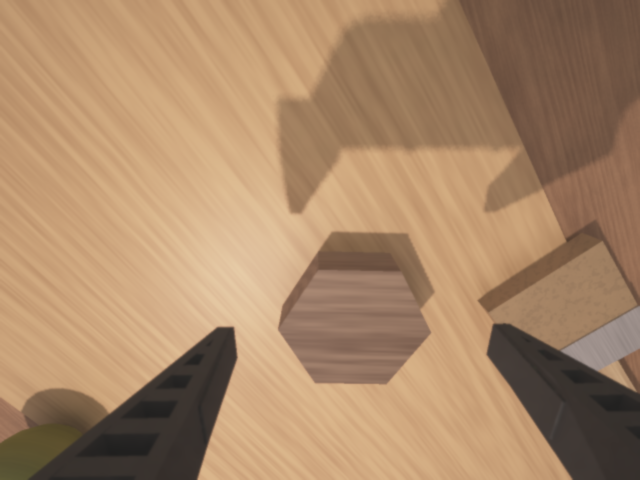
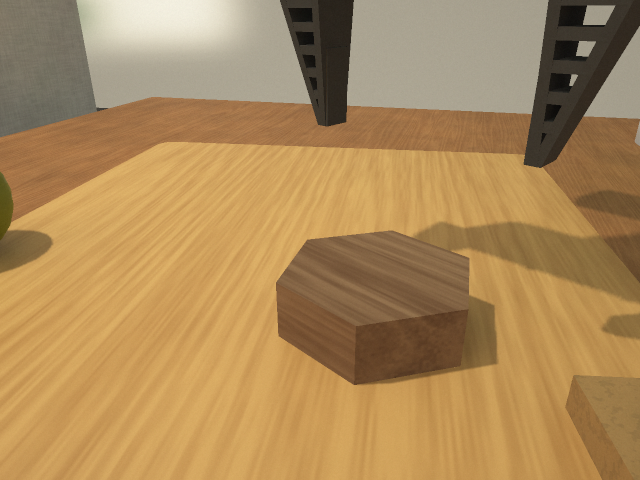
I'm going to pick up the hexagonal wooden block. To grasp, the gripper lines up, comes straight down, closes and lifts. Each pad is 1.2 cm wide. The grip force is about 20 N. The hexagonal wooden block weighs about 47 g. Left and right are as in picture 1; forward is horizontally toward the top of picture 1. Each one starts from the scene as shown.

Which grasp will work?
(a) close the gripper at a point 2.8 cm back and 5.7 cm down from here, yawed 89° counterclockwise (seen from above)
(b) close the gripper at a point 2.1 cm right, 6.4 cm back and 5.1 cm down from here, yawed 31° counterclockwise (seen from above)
(a)

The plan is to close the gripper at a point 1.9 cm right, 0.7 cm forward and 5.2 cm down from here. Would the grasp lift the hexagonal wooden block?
No.

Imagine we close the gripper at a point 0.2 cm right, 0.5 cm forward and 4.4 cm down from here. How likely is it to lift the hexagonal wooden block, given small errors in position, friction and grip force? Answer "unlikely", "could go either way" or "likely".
could go either way
